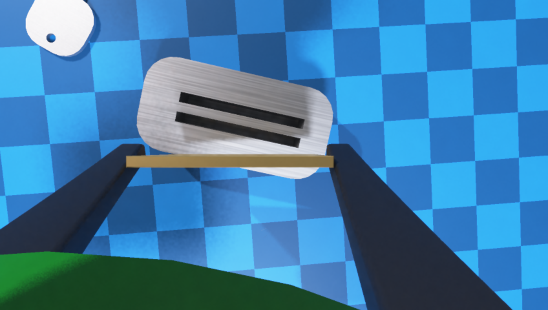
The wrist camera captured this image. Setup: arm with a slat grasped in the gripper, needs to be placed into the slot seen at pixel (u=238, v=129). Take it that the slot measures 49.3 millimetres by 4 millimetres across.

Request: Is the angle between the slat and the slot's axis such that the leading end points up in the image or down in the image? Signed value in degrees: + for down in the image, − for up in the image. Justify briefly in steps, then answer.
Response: Leading end at (247, 157)
50 mm back along its center line: (231, 161)
If it were straight, that would be at (246, 173)
The difference has a component of 12.1 px up in the image
At about 4.18 px/mm, that's 12.1 / 4.18 = 2.9 mm
Its rear end leans asin(2.9 / 50) = 3° that way, so its leading end points down in the image
Answer: 3

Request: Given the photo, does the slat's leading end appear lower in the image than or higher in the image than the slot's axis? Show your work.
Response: Leading end at (247, 157), slot at (238, 129)
Gap along the axis ≈ 12.0 mm
Pushed straight in, it lands at (247, 155)
Its miss has a component of 25.5 px down in the image
Scale that way ≈ 2.55 px/mm
Offset = 25.5 / 2.55 = 10.0 mm
Answer: lower

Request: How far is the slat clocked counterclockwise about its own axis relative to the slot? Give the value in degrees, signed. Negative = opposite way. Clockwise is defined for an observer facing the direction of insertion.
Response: 12

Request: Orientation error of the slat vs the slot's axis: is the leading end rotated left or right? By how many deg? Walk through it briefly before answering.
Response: Leading end at (247, 157)
50 mm back along its center line: (231, 161)
If it were straight, that would be at (246, 173)
The difference has a component of 15.1 px left
At about 4.22 px/mm, that's 15.1 / 4.22 = 3.6 mm
Its rear end leans asin(3.6 / 50) = 4° that way, so its leading end points right
Answer: right, 4°

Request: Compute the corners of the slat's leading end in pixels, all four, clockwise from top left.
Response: (181, 154), (313, 154), (313, 161), (181, 161)

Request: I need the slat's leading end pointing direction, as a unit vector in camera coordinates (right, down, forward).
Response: [0.01, -0.01, 1.00]

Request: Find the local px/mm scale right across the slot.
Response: 2.6

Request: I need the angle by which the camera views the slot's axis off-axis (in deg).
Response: 2°

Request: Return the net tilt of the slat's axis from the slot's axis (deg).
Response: 5°

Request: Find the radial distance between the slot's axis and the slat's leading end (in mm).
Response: 10.6 mm
